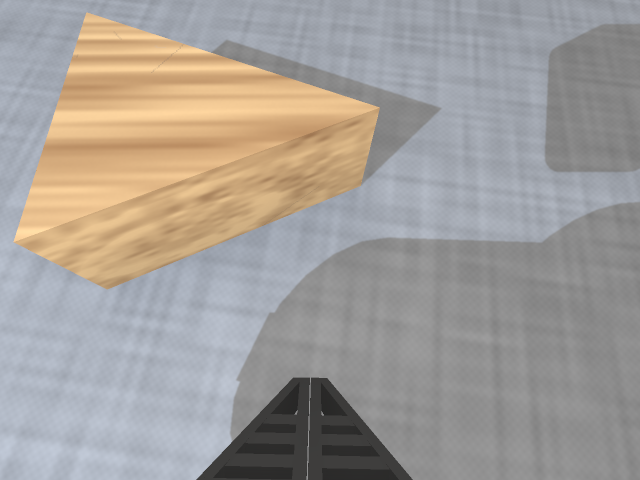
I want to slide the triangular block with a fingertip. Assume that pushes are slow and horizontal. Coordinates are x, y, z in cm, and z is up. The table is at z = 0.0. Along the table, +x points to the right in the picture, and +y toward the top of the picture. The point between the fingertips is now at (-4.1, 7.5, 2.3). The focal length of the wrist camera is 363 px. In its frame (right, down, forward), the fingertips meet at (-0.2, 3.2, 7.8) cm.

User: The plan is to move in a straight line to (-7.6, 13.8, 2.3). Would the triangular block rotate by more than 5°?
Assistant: No
